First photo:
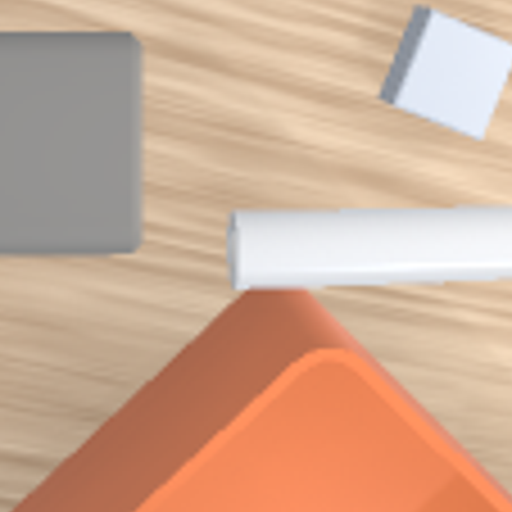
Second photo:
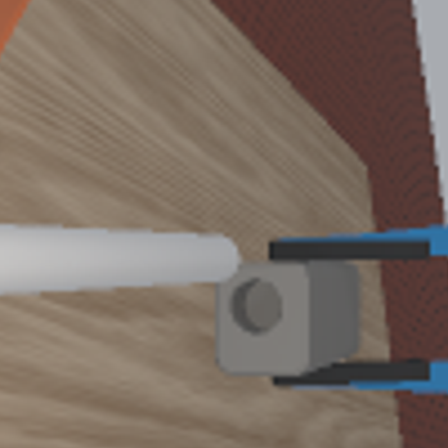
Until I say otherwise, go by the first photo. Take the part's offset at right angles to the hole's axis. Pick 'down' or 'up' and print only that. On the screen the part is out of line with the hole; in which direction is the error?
down
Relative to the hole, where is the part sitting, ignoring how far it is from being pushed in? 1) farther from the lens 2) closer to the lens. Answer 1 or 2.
1
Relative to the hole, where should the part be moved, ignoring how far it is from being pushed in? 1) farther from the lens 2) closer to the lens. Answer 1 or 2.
2
